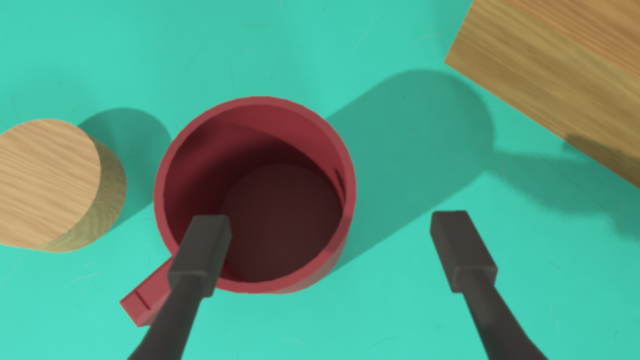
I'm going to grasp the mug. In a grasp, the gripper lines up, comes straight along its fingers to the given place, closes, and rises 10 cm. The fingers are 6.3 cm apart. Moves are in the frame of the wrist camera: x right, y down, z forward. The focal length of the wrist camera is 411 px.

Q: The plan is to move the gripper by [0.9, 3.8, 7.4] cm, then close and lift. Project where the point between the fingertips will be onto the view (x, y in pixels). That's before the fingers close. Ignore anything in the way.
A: [344, 283]

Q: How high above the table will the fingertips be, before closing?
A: 0.6 cm

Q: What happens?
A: A finger hits the mug on the way in.
